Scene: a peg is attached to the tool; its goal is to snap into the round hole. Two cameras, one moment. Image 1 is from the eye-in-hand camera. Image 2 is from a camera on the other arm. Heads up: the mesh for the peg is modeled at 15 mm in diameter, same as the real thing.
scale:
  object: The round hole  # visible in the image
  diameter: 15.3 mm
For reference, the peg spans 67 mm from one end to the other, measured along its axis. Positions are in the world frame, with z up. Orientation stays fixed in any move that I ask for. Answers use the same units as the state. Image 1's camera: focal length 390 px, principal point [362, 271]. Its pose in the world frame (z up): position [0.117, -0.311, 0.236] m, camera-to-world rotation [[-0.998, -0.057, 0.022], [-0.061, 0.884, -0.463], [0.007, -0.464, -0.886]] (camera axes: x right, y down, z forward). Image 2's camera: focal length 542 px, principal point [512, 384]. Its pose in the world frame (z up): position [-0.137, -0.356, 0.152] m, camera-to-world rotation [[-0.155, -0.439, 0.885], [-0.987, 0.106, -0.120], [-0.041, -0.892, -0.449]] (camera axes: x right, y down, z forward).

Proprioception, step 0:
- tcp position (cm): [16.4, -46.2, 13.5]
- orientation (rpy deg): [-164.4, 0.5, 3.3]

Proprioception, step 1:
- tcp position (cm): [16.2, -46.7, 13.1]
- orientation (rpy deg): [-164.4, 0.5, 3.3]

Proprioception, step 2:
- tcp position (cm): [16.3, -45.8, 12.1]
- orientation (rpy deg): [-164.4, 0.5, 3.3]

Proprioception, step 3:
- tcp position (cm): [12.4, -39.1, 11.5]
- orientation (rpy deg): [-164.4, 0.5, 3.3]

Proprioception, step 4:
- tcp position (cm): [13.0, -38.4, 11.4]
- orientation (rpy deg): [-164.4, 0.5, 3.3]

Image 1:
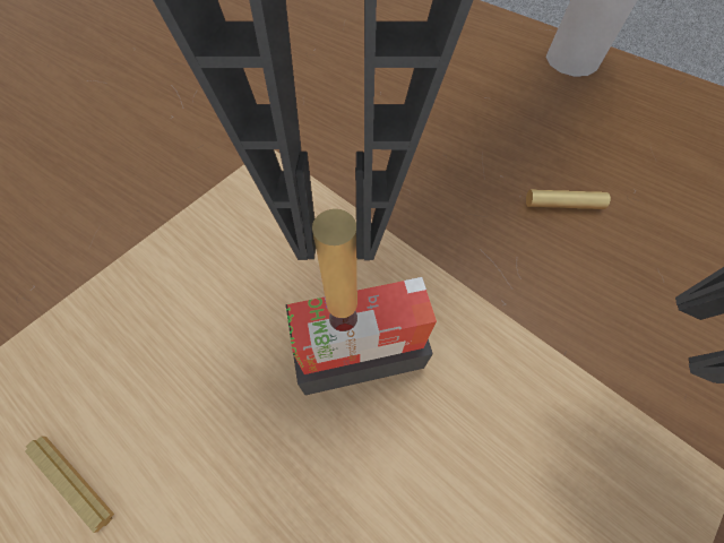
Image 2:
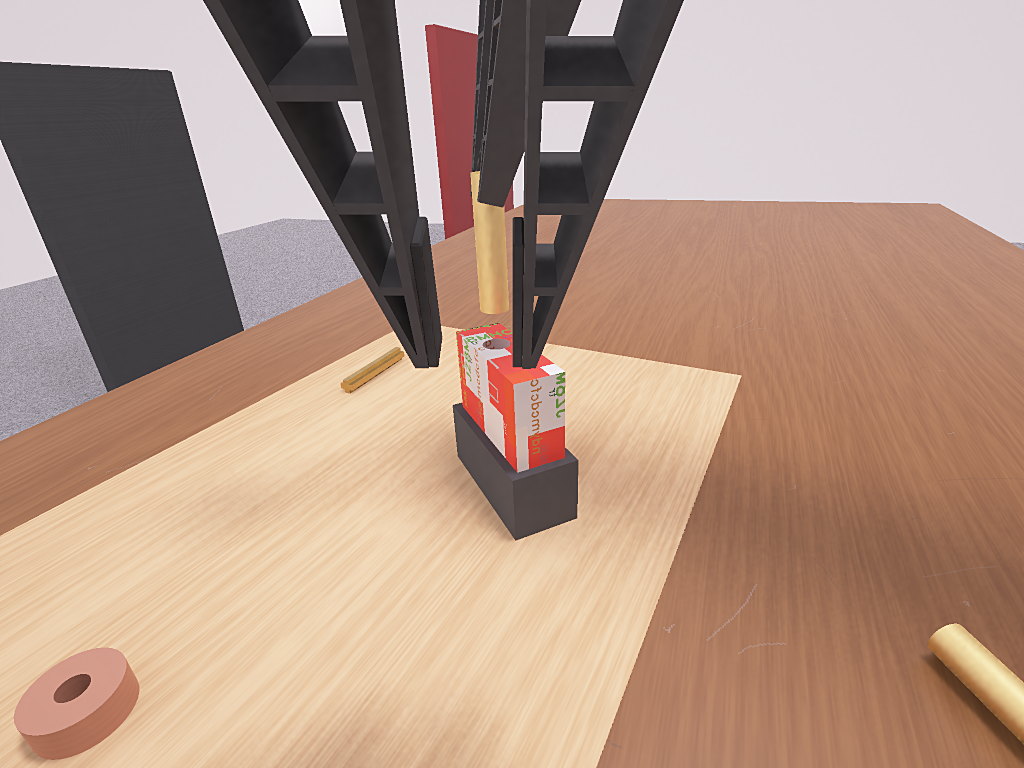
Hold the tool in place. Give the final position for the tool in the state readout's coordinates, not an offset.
[13.0, -38.4, 11.4]
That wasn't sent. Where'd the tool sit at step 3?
[12.4, -39.1, 11.5]
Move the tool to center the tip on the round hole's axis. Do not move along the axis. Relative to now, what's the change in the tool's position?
[0.0, 0.0, 0.0]
